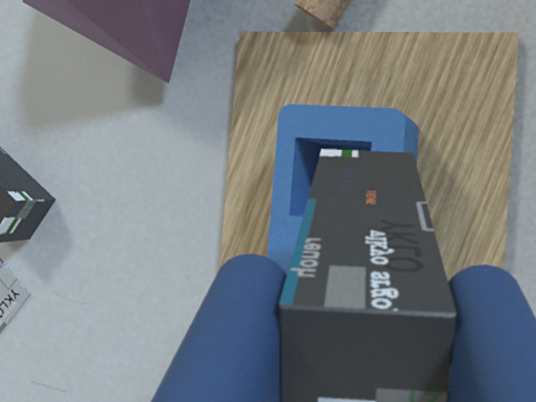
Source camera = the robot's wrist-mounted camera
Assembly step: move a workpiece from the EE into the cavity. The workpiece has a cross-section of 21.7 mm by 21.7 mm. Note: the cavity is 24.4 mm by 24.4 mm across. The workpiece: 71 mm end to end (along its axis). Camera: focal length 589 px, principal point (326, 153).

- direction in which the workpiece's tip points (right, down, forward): [0.07, -0.28, 0.96]
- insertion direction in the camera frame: [0.28, 0.06, 0.96]
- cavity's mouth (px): (329, 179)
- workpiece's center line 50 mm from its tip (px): (364, 299)
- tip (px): (365, 193)
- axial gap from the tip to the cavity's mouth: 32.7 mm
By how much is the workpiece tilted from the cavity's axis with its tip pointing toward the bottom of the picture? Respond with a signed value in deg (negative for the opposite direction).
-20
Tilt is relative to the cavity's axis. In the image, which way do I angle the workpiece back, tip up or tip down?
Tip down
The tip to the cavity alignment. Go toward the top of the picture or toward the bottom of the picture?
up
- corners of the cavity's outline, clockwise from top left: (295, 137), (371, 141), (365, 223), (289, 215)
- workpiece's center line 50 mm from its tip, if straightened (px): (298, 195)
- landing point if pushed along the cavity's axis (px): (389, 192)
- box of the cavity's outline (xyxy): [289, 137, 371, 223]
